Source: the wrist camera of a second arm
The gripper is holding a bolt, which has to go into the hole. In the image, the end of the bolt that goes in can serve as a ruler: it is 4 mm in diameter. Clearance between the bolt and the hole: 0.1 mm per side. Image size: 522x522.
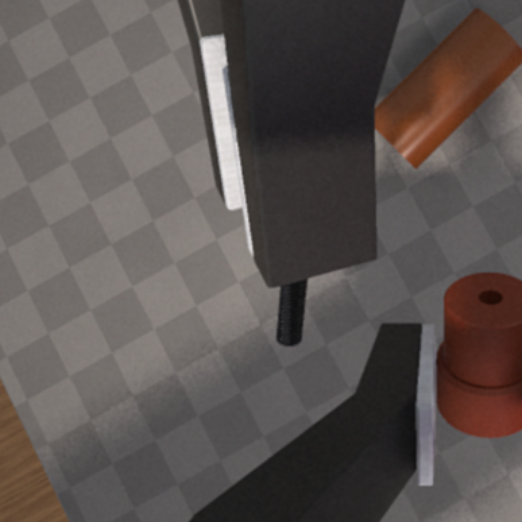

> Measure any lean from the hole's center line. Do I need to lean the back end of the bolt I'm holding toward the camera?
Yes.
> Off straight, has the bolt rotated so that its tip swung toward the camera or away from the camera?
Toward the camera
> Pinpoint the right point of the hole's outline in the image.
(502, 296)
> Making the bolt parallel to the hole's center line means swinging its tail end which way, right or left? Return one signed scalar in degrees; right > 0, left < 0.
-9
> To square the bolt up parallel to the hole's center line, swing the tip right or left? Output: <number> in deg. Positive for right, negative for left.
9
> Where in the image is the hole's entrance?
(490, 297)
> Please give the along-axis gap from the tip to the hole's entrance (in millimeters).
2 mm
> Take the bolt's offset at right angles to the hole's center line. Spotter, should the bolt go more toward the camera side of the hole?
No
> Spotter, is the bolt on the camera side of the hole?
Yes
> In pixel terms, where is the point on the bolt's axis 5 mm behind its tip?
(291, 312)
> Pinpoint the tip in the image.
(289, 339)
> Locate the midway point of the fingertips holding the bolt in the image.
(289, 218)
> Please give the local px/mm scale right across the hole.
5.7
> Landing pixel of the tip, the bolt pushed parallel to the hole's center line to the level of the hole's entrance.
(290, 352)
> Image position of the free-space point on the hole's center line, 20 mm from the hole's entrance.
(493, 195)
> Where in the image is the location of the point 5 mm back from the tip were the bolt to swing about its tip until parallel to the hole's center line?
(285, 313)
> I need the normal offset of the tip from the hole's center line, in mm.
35 mm
